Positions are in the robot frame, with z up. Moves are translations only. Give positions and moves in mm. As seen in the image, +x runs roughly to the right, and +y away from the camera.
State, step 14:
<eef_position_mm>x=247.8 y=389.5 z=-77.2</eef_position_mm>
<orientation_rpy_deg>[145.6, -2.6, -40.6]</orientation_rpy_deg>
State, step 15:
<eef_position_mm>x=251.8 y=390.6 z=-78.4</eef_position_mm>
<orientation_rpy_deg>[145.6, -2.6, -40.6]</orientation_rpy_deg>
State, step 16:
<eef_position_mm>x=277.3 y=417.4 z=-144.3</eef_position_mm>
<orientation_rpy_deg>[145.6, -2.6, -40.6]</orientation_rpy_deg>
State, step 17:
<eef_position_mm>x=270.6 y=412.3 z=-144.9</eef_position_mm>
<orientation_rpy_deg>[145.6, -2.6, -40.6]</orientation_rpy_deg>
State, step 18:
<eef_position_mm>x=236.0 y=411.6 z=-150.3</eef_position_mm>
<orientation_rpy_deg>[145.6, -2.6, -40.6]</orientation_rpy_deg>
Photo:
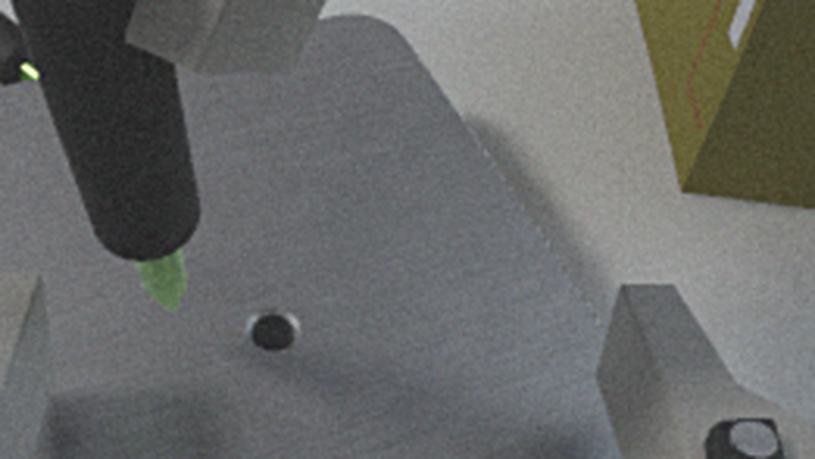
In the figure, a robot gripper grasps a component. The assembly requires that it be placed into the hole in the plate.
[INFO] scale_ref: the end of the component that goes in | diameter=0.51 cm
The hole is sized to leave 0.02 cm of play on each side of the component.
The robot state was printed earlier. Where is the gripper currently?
x=236.0 y=411.6 z=-150.3

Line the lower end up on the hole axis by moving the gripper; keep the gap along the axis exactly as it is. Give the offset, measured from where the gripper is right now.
x=12.0 y=0.6 z=0.0

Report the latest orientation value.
[145.6, -2.6, -40.6]

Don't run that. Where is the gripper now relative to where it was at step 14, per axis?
x=-11.8 y=22.1 z=-73.1
